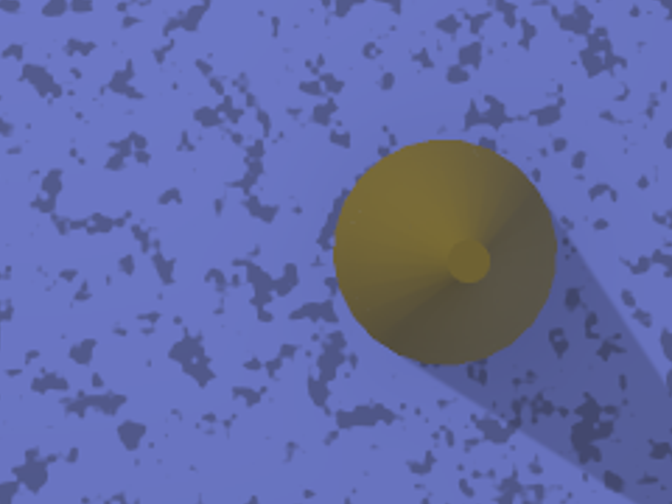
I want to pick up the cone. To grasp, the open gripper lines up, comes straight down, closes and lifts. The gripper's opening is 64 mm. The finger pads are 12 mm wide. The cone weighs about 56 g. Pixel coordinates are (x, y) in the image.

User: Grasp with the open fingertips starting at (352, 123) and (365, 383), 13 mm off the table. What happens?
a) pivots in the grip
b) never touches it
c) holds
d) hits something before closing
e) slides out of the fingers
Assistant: e
